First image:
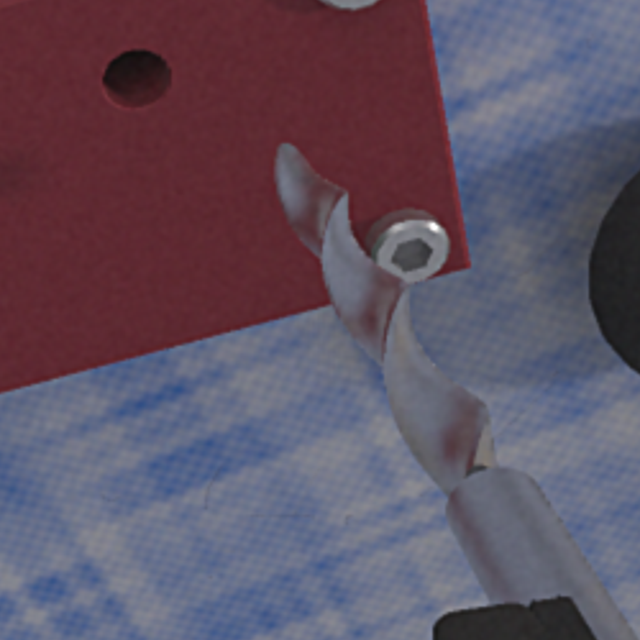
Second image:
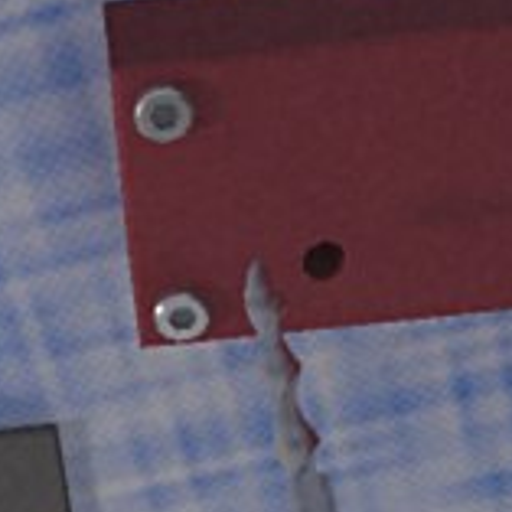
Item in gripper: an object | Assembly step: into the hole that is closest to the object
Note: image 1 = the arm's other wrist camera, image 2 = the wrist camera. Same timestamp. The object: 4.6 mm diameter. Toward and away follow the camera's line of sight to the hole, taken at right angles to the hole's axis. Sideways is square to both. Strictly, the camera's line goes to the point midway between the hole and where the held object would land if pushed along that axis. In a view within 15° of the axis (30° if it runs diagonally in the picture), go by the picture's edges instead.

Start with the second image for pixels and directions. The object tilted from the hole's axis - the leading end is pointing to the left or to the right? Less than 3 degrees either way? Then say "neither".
neither
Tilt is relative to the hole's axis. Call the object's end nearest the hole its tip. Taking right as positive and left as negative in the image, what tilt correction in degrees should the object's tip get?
-2°
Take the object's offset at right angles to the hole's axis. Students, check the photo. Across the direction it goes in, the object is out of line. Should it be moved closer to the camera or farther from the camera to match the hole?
Farther
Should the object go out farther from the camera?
Yes
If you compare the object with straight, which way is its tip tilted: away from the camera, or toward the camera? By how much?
Toward the camera, 6 degrees
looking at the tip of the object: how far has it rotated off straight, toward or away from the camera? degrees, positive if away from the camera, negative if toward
-6°
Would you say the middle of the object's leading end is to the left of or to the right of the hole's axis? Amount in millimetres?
Left, 7.8 mm
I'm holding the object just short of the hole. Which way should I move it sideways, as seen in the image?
Right.
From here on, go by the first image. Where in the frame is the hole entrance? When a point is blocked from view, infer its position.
(136, 80)
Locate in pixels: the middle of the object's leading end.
(294, 168)
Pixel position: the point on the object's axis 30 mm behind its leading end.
(453, 437)
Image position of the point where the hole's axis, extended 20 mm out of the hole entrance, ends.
(187, 228)
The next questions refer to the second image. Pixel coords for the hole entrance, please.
(325, 261)
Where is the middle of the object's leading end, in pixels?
(260, 275)
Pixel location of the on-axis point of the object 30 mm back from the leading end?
(300, 452)
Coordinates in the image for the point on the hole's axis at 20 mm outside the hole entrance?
(357, 351)
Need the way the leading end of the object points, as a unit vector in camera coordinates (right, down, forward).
[0.01, -0.56, 0.83]
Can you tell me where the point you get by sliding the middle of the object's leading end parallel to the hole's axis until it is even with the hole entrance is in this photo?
(248, 233)
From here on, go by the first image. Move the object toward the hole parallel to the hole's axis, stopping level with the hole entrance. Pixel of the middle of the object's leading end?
(260, 100)
